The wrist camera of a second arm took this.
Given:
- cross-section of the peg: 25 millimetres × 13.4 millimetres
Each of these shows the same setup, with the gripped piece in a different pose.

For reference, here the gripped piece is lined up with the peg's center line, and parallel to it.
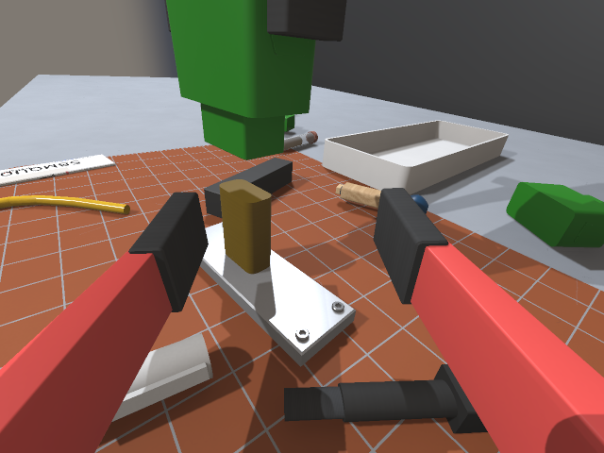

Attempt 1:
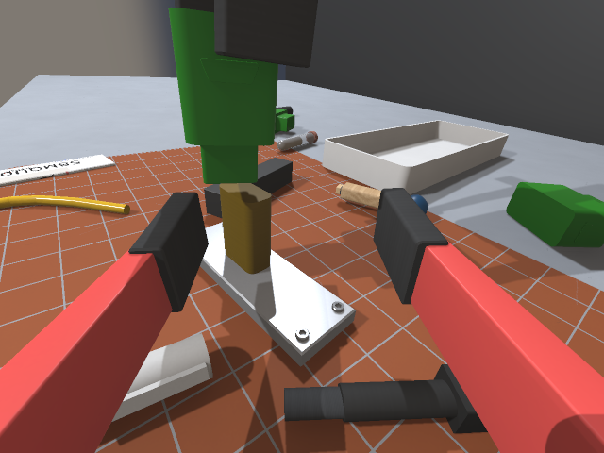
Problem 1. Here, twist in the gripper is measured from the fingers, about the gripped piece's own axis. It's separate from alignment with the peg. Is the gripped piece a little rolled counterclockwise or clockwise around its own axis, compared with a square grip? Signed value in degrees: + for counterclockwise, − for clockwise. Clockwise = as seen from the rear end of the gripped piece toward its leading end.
-11
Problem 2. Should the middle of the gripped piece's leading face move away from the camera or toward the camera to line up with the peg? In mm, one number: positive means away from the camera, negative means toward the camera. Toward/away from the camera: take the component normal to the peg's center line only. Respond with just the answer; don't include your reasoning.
6.5
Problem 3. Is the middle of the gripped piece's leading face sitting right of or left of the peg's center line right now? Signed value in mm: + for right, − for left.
-6.2
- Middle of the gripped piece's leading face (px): (228, 168)

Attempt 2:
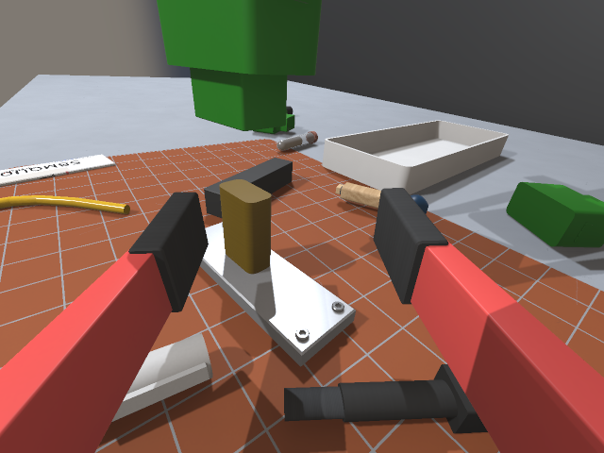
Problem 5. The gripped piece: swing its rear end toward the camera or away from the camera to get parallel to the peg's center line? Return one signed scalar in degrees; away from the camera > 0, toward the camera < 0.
-1
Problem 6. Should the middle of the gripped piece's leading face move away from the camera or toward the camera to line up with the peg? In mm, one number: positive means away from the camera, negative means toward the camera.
8.4
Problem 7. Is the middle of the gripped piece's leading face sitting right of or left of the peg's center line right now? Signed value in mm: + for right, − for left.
-0.9
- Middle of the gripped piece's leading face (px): (239, 121)

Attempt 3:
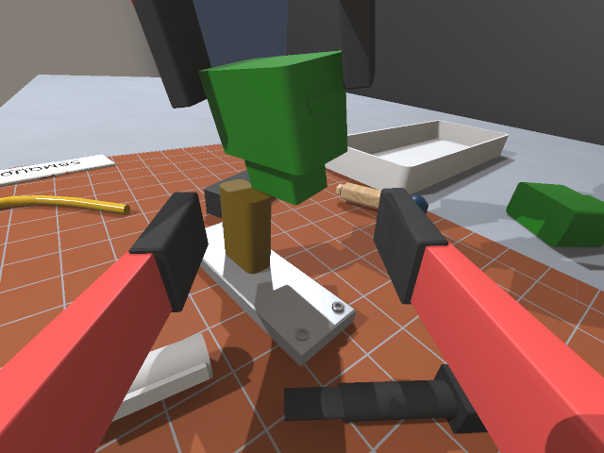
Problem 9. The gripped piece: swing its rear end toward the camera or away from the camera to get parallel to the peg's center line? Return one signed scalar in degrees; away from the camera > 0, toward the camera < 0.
2
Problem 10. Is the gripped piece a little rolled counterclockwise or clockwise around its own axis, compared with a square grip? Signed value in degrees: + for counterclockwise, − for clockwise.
-32
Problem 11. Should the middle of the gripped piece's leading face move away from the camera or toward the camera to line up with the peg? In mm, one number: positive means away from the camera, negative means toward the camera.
3.4
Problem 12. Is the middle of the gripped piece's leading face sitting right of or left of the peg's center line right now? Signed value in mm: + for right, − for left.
18.6
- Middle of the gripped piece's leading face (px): (288, 187)
